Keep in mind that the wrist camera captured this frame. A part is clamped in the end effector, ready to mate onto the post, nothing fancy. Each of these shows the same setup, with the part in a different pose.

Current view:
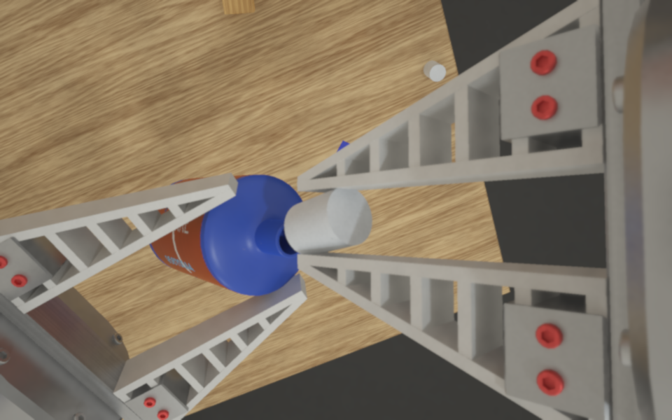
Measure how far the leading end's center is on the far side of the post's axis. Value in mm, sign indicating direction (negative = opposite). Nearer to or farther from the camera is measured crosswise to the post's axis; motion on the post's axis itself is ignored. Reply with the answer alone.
-2
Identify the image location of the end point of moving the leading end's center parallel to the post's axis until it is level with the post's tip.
[289, 227]

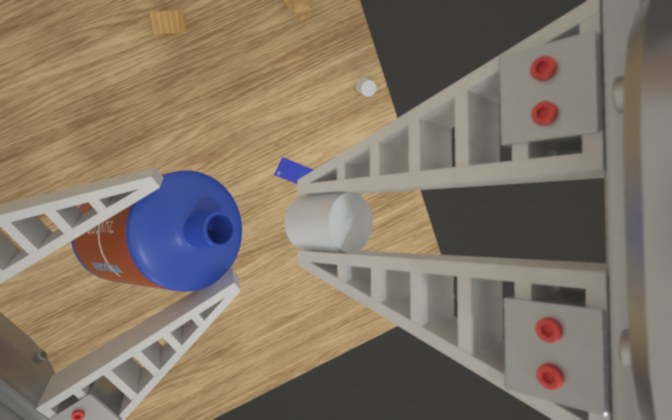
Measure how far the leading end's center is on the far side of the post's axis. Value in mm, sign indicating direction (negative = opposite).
13
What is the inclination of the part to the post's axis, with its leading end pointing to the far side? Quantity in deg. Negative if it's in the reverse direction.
5.9
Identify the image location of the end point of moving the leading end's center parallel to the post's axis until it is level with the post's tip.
[251, 225]

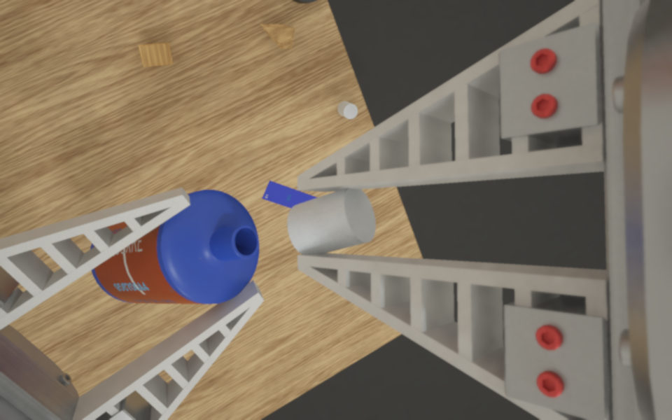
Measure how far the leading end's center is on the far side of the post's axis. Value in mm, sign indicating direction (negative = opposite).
-2
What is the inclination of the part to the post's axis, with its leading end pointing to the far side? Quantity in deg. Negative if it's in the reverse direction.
-7.1
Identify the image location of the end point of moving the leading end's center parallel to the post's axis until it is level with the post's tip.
[241, 239]

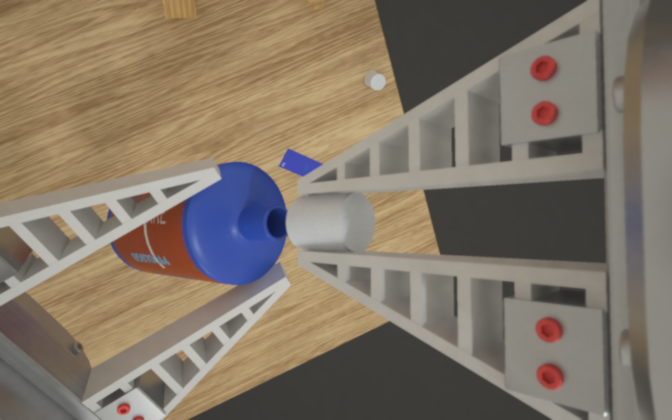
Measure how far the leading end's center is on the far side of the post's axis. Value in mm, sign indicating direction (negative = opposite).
0
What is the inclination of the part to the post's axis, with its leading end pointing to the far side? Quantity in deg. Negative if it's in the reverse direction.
-0.1
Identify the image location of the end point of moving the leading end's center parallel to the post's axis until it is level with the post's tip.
[278, 222]

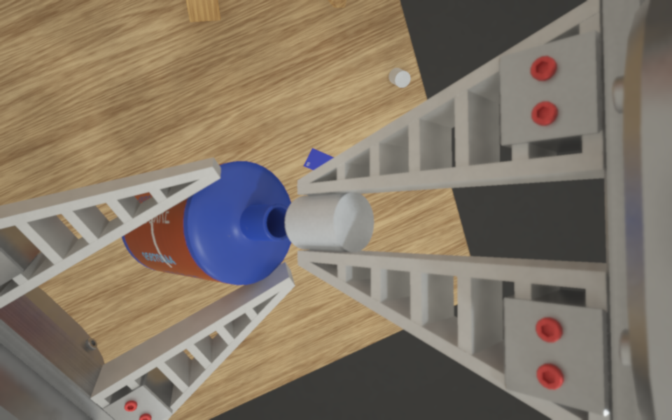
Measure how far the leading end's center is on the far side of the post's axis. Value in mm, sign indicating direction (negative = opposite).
2
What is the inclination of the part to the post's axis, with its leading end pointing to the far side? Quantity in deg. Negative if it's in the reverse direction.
0.0
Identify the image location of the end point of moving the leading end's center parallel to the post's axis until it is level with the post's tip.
[284, 222]

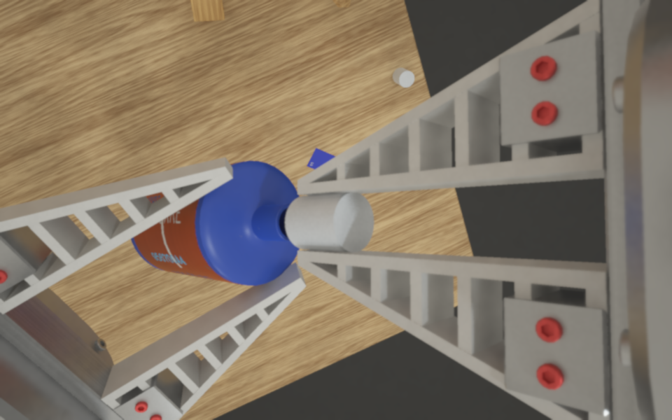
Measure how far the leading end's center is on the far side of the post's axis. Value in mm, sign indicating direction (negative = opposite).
0
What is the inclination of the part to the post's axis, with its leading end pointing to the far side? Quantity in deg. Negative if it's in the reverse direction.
0.0
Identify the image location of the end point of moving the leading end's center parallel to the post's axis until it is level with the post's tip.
[291, 222]

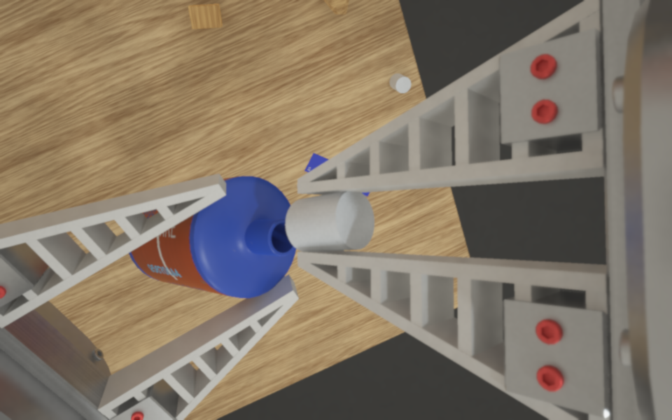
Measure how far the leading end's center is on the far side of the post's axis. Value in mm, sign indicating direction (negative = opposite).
-1
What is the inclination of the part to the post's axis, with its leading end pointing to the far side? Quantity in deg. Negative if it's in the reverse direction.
-1.9
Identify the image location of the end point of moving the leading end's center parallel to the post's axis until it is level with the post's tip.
[282, 225]

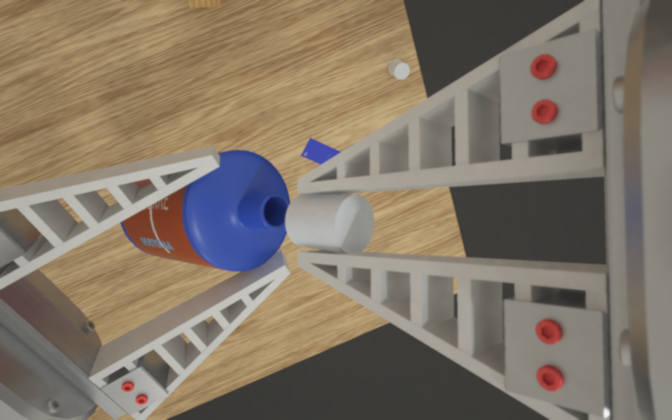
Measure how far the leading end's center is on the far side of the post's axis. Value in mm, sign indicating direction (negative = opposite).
1
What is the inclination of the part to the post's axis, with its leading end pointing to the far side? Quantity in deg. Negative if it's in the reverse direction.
-0.7
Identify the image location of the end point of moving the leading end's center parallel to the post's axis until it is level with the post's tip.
[278, 218]
